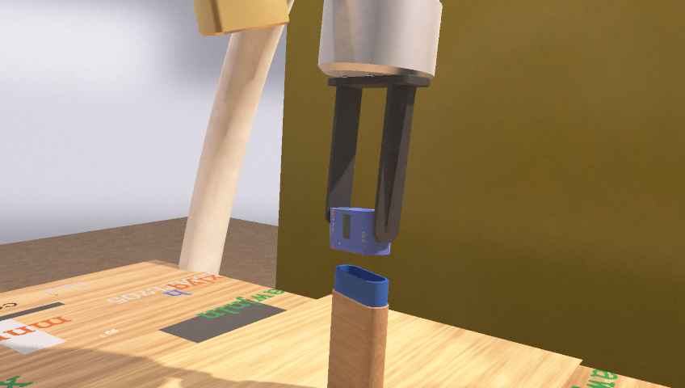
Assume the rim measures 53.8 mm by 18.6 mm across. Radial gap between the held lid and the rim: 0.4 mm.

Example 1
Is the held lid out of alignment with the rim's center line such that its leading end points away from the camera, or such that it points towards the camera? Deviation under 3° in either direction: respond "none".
towards
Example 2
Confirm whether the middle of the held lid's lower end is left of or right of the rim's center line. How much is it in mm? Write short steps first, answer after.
Leading end at (358, 250), rim at (361, 273)
Gap along the axis ≈ 18.8 mm
Pushed straight on, it lands at (357, 275)
Its miss has a component of 3.8 px left
Scale that way ≈ 1.34 px/mm
Offset = 3.8 / 1.34 = 2.8 mm
Final answer: left, 2.8 mm
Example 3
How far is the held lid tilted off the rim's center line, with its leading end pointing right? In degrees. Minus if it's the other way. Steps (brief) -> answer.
Leading end at (358, 250)
30 mm back along its center line: (359, 209)
If it were straight, that would be at (361, 210)
The difference has a component of 1.8 px left
At about 1.36 px/mm, that's 1.8 / 1.36 = 1.3 mm
Its rear end leans asin(1.3 / 30) = 2° that way, so its leading end points right
Final answer: 2
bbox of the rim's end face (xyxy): [335, 264, 388, 282]
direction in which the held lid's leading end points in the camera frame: [-0.02, 1.00, 0.03]
